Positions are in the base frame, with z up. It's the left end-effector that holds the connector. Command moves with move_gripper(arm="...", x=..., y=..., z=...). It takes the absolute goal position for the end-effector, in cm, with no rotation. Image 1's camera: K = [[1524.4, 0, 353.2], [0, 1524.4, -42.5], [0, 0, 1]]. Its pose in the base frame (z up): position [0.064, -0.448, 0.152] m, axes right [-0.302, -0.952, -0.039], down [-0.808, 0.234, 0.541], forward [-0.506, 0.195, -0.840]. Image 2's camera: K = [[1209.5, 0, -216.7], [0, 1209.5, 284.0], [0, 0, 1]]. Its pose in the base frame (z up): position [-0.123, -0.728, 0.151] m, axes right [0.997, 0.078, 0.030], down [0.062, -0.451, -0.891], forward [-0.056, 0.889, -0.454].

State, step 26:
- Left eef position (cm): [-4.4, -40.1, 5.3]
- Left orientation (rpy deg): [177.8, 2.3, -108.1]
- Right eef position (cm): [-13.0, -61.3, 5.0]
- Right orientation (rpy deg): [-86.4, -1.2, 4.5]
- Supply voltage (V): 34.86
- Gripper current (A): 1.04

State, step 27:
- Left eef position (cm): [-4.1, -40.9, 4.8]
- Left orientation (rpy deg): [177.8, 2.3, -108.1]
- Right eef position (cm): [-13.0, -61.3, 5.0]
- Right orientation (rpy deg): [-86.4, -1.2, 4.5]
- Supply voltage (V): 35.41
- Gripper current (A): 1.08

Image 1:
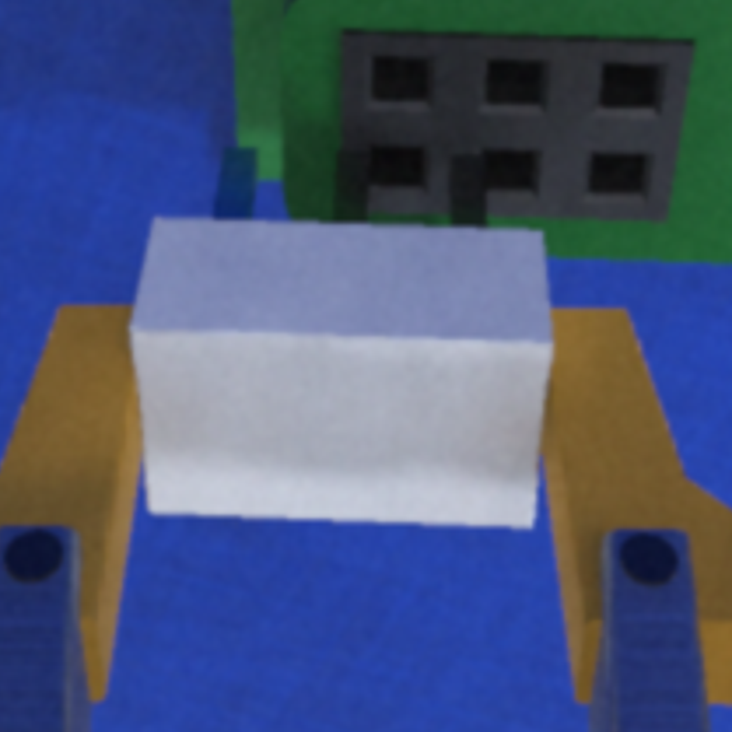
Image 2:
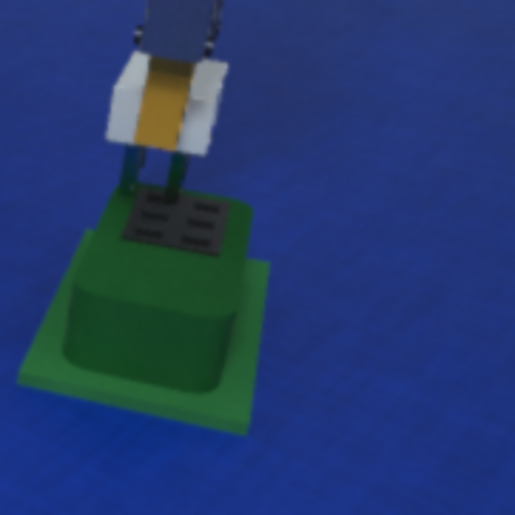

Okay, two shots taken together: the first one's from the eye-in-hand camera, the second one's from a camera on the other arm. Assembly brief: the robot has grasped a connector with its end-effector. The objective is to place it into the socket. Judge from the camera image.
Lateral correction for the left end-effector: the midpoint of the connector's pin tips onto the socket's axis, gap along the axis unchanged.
move_gripper(arm="left", x=-3.8, y=-42.7, z=4.8)
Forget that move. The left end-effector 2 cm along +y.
move_gripper(arm="left", x=-4.1, y=-38.9, z=4.8)
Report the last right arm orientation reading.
[-86.4, -1.2, 4.5]
